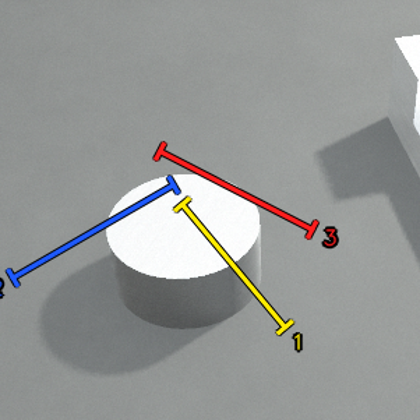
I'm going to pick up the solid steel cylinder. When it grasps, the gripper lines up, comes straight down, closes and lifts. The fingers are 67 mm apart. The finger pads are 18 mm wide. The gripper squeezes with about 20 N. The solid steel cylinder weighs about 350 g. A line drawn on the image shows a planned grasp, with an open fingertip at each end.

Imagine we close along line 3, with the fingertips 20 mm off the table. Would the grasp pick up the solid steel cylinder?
No
